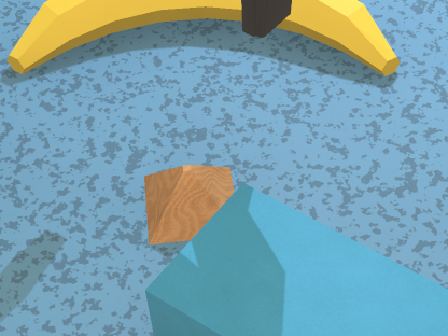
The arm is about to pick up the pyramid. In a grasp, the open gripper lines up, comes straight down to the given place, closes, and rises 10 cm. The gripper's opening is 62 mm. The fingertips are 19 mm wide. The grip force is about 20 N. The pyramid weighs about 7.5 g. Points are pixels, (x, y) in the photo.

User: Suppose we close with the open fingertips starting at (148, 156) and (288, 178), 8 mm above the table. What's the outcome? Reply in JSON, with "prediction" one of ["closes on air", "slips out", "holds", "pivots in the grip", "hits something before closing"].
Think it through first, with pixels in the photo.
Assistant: Way in: clear.
The fingers overlap it by 10 mm from their tips.
They meet a corner or a slope.
That's too steep for friction to hold.
Answer: {"prediction": "slips out"}
